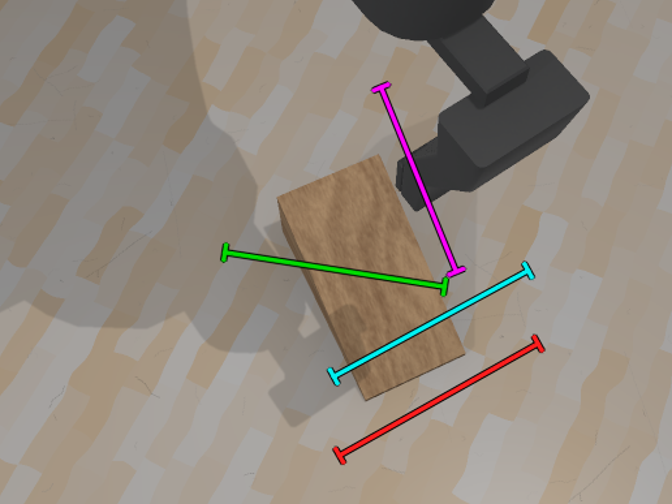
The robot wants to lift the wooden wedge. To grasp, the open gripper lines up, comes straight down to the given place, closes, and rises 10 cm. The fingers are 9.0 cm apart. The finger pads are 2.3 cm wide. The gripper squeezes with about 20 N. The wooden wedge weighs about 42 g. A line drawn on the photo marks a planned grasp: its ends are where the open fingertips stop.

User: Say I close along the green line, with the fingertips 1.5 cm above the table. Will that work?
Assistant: No.
